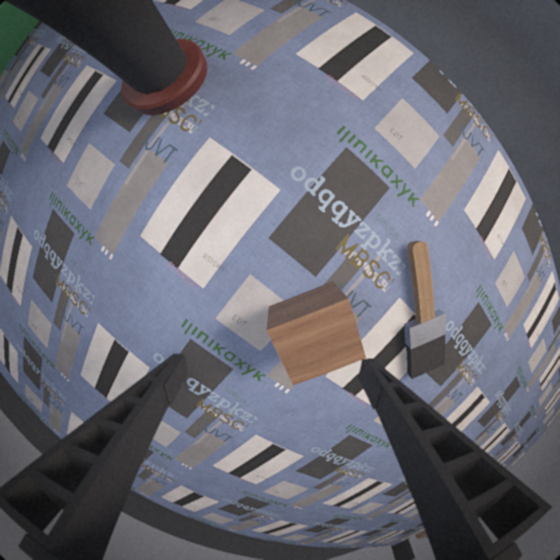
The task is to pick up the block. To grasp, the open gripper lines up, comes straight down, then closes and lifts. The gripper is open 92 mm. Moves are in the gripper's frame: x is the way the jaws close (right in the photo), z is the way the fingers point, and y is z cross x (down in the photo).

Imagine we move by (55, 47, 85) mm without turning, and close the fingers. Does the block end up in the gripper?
No

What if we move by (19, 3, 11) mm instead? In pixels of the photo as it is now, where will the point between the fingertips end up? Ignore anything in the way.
(307, 363)

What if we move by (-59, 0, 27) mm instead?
(181, 339)

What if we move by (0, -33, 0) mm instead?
(274, 310)

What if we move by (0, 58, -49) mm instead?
(270, 507)

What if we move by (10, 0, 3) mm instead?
(291, 367)

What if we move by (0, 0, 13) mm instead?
(273, 356)

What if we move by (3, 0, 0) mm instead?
(278, 370)

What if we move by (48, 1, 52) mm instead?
(339, 330)
